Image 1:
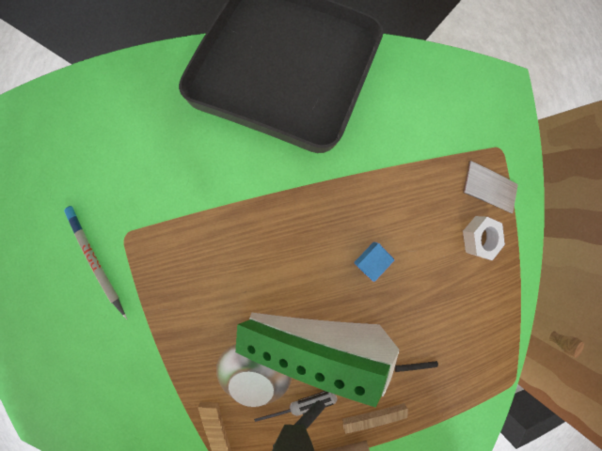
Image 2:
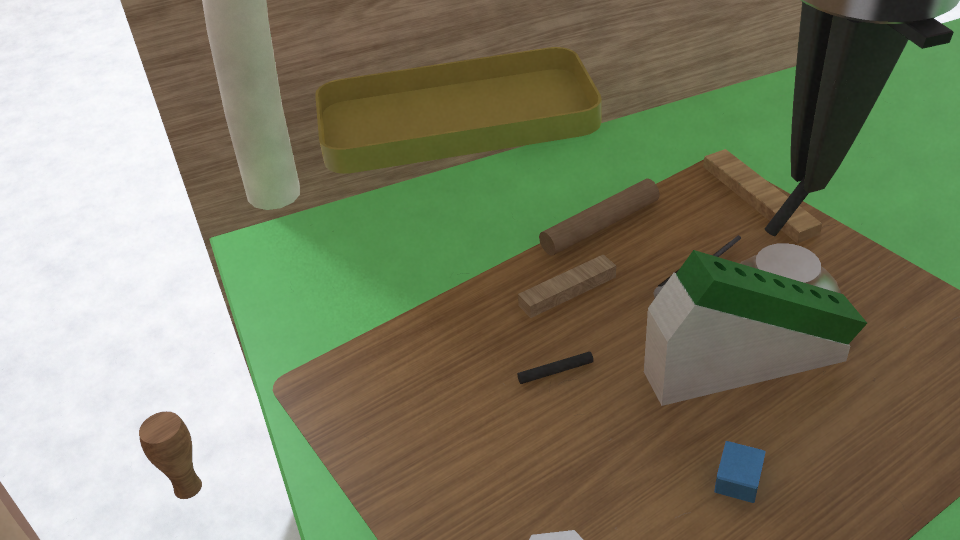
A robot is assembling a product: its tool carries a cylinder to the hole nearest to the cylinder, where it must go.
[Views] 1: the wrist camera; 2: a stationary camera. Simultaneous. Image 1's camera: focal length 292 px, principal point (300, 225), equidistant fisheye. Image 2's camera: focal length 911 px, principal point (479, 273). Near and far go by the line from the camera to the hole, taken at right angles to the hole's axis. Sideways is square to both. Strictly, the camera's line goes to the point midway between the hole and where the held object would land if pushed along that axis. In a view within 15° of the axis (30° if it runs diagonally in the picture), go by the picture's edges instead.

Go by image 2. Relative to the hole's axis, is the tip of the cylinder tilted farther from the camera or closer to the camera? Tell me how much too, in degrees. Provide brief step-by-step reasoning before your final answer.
If it were straight, the cylinder would be seen about 73° from end-on
It's seen about 73° from end-on
Its tail end leans 73 - 73 = 0°
So: 0 degrees
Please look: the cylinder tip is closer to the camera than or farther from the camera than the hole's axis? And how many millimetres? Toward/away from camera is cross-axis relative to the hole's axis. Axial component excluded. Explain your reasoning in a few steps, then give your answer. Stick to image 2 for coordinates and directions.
Image 2: tip at (770, 232), hole at (740, 272)
Image 1: tip at (320, 405), hole at (339, 384)
Let g be the gap along the axis, d the offset away from image 2's camera, and s the offset to the right in image 2
s ≈ -0.4 mm
In image 2 it looks 27.6 mm out along the axis: 0.94 g + 0.35 d = 27.6
In image 1 it looks 18.5 mm out along the axis: 0.58 g + 0.74 d - 0.33 s = 18.5
Solving: g = 28.4 mm, d = 2.6 mm
So: farther, 2.6 mm
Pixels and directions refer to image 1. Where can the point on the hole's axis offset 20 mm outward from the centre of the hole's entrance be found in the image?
(328, 397)
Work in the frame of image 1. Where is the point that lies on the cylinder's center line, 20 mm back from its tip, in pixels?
(305, 421)
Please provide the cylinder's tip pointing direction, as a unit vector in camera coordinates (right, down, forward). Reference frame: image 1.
[0.47, 0.01, 0.88]
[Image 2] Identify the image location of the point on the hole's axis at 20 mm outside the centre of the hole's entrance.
(761, 245)
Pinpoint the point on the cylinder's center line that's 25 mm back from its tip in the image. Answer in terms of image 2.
(797, 196)
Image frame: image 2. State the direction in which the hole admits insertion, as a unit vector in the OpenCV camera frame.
[-0.44, 0.75, 0.49]
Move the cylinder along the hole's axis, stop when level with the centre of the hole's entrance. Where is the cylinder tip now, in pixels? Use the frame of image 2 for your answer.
(740, 270)
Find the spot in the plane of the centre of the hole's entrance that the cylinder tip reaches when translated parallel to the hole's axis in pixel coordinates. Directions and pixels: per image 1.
(336, 385)
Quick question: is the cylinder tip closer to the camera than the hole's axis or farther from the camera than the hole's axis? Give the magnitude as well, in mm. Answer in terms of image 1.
farther, 2.4 mm
